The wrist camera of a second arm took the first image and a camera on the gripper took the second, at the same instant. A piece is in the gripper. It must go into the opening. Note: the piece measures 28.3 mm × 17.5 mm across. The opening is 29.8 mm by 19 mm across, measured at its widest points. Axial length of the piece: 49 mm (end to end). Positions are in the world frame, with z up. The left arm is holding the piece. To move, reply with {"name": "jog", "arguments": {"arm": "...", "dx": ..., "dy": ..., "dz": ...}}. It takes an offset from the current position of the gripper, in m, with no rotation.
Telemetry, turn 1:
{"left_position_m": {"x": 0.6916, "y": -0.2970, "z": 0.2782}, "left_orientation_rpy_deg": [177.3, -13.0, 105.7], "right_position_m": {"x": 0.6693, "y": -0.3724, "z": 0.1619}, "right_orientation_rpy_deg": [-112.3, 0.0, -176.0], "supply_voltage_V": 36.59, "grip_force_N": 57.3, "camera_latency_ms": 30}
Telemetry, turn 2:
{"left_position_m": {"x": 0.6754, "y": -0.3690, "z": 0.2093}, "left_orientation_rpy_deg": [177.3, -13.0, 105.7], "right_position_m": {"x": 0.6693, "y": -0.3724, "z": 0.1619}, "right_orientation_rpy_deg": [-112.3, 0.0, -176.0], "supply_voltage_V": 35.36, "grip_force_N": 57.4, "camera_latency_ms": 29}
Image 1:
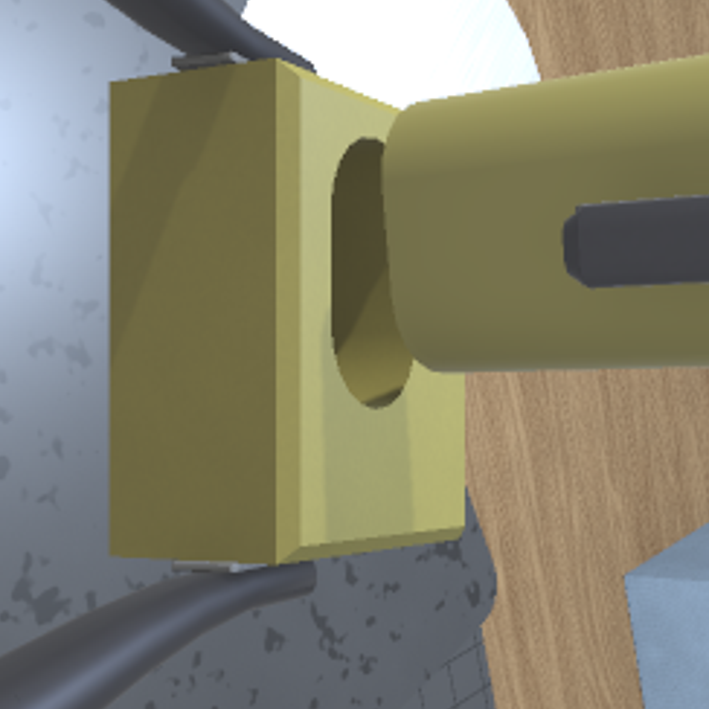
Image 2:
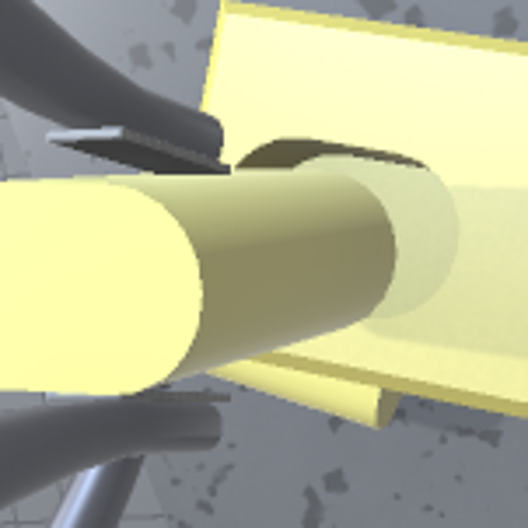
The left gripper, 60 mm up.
{"name": "jog", "arguments": {"arm": "left", "dx": 0.0000, "dy": 0.0000, "dz": 0.0600}}
